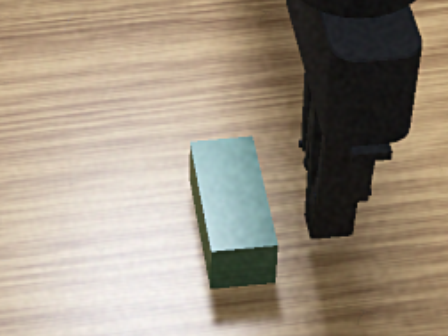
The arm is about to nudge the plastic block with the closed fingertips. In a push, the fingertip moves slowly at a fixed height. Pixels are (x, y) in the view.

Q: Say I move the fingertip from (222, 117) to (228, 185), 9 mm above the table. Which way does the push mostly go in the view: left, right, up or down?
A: down

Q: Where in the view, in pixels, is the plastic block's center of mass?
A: (231, 211)

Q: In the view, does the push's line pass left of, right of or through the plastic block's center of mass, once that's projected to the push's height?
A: Through it

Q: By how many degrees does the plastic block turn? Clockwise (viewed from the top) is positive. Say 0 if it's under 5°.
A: 0
